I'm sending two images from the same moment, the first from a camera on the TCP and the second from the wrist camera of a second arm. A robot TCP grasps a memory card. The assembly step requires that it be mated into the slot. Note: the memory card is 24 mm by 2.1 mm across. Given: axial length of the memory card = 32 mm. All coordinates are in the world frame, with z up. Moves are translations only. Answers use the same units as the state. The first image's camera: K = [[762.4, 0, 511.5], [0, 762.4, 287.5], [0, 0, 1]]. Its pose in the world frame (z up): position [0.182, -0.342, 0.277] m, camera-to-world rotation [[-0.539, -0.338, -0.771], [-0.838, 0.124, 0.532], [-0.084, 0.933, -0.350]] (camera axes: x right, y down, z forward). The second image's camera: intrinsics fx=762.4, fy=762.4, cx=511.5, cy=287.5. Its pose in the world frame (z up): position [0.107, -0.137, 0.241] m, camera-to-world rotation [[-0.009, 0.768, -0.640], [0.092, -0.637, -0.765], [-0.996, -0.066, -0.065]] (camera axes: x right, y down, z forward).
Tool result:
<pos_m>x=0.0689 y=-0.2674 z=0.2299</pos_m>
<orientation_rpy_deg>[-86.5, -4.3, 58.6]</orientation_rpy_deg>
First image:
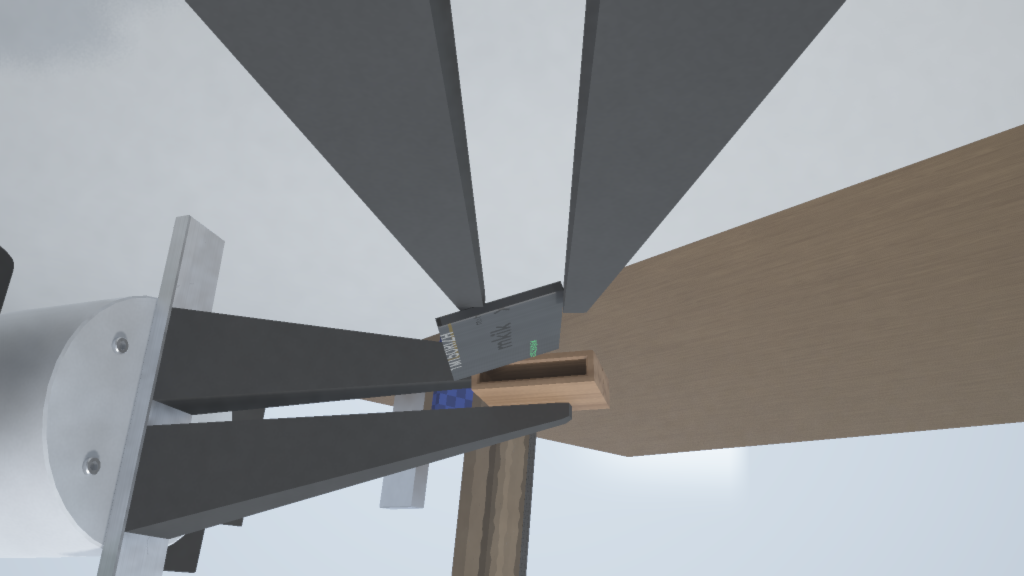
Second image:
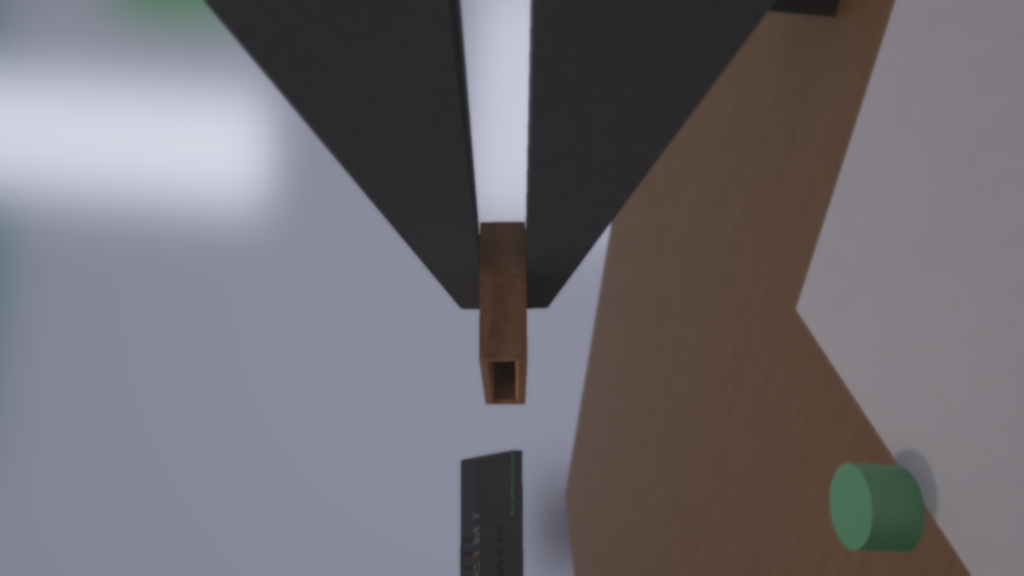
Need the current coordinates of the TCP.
x=0.0689 y=-0.2674 z=0.2299
